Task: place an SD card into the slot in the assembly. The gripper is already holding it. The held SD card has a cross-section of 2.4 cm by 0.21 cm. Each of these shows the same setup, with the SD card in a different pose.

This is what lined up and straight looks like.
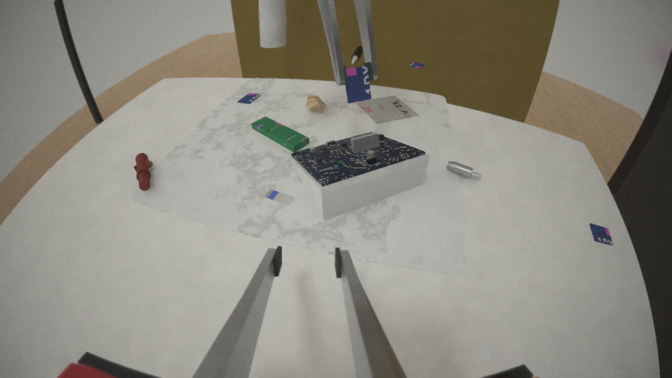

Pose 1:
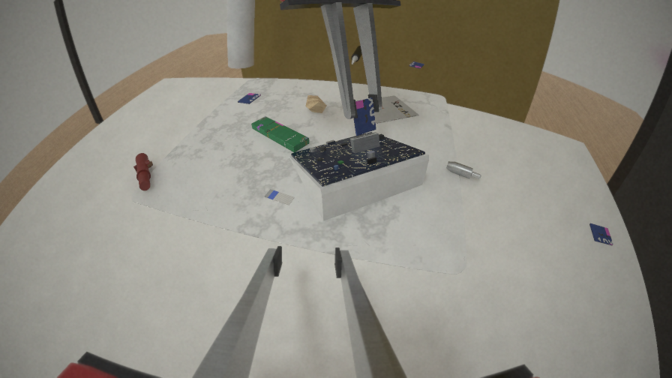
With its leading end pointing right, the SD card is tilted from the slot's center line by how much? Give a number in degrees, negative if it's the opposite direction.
0

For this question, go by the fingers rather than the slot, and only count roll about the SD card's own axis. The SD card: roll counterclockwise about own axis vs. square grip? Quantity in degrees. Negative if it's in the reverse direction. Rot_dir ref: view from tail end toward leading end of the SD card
0

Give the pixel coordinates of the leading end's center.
[366, 132]

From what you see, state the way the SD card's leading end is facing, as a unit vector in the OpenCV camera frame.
[0.15, 0.89, 0.43]

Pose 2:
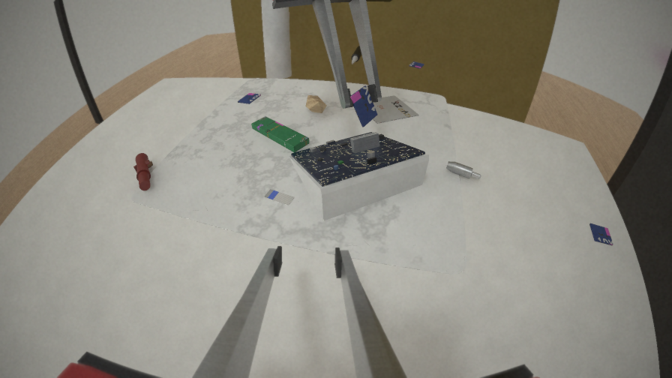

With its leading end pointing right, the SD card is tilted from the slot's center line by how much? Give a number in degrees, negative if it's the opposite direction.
14

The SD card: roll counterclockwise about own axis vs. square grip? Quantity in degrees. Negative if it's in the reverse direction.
22

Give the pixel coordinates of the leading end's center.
[370, 120]

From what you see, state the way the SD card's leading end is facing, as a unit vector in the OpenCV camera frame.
[0.40, 0.76, 0.51]

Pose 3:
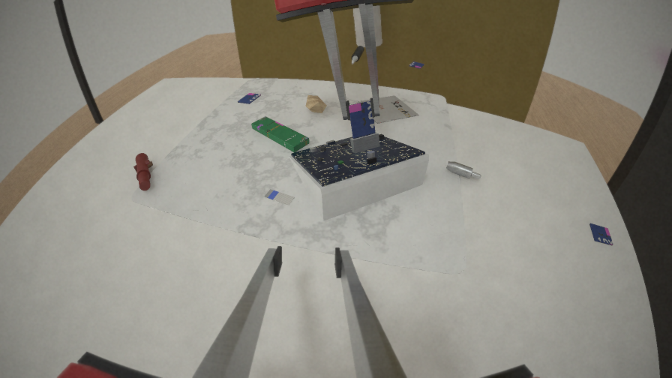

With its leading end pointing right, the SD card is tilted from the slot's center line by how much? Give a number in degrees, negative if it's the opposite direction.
0

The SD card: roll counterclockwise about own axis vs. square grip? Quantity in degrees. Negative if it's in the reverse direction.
30

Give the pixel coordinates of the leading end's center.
[364, 135]

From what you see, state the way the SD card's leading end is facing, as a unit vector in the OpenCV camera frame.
[0.16, 0.89, 0.43]

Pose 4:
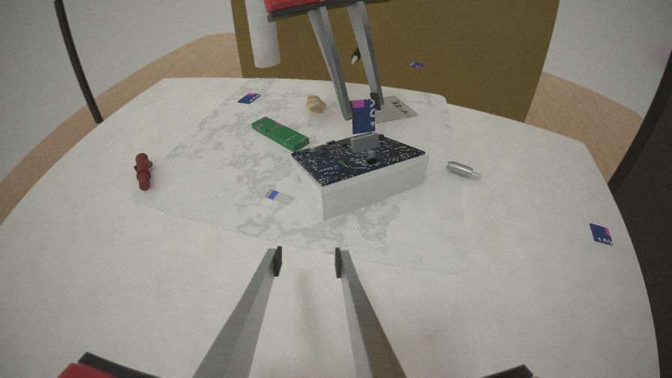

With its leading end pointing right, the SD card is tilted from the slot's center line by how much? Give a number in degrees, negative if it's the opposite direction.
-6

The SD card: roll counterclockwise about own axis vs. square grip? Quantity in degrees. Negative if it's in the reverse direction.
0

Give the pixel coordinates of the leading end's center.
[364, 132]

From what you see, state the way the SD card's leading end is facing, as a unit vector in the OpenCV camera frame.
[0.05, 0.91, 0.42]

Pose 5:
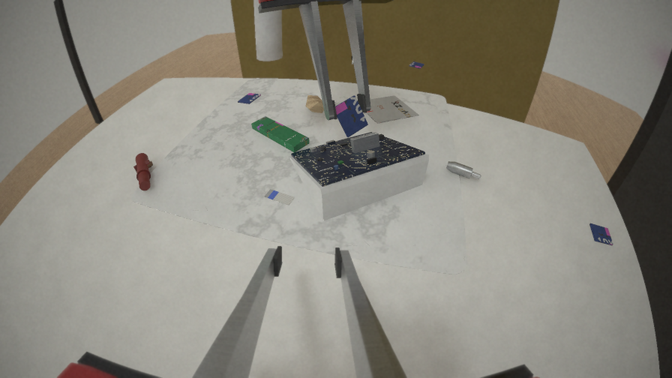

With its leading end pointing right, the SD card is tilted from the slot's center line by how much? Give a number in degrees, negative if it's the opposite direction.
16

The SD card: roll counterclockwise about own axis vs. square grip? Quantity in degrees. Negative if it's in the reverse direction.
0

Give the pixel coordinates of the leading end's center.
[357, 131]

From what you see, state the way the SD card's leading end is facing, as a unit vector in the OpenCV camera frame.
[0.42, 0.75, 0.51]

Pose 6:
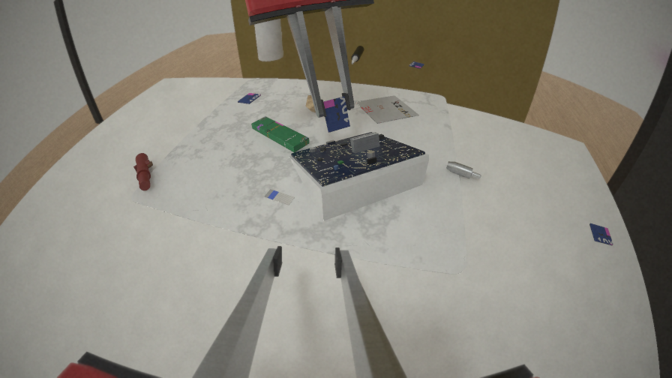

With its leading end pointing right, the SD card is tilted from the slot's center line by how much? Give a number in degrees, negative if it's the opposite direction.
2

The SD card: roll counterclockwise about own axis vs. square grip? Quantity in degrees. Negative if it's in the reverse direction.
0

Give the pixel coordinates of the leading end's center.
[339, 129]

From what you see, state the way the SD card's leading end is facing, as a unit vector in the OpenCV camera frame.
[0.20, 0.87, 0.44]

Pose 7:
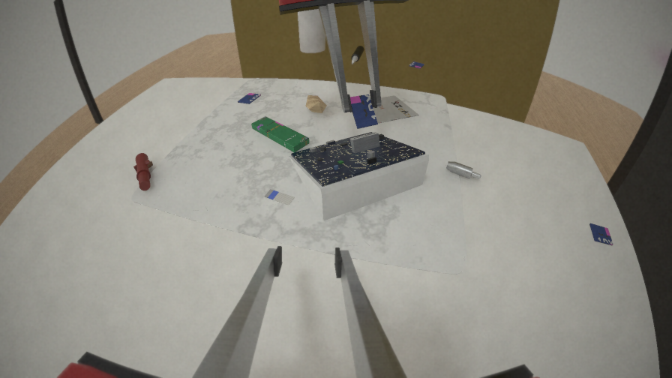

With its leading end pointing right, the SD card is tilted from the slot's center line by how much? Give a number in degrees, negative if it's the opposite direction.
9

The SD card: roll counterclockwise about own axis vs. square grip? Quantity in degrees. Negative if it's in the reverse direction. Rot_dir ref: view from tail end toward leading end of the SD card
19

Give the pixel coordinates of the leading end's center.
[367, 126]

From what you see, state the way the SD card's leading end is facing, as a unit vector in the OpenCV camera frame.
[0.28, 0.96, 0.09]
